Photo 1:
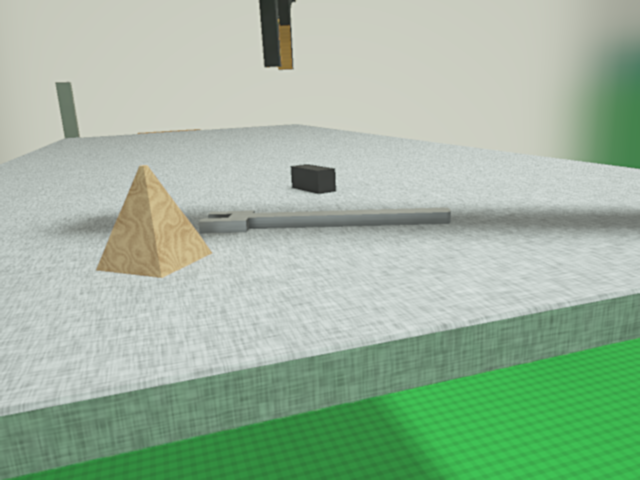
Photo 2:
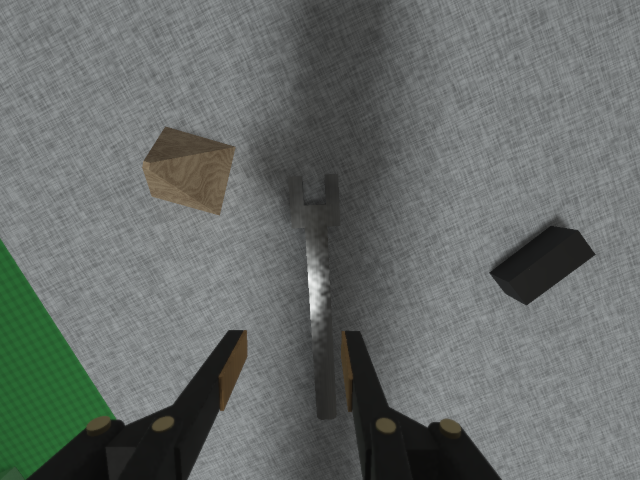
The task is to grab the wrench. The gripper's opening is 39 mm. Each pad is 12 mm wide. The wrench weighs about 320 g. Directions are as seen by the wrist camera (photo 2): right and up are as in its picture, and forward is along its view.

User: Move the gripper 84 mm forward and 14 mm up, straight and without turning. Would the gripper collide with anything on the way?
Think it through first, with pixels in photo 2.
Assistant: Path of the gripper's tip: (294, 343) to (304, 282)
Height above the table: 126 mm to 41 mm
Nothing is in the way.
Answer: No

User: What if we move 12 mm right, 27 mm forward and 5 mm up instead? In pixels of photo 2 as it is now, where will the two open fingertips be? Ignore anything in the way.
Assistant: (283, 315) and (360, 316)

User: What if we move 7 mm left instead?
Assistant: (231, 343) and (324, 343)

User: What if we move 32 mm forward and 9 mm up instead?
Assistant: (261, 304) and (336, 305)

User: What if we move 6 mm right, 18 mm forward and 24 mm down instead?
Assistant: (269, 382) and (351, 382)

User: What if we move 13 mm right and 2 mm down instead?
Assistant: (278, 348) and (372, 349)

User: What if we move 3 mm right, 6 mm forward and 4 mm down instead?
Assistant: (258, 348) and (348, 348)

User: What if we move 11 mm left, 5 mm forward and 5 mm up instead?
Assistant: (224, 327) and (314, 328)

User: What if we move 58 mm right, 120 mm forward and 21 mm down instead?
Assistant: (354, 319) and (403, 319)
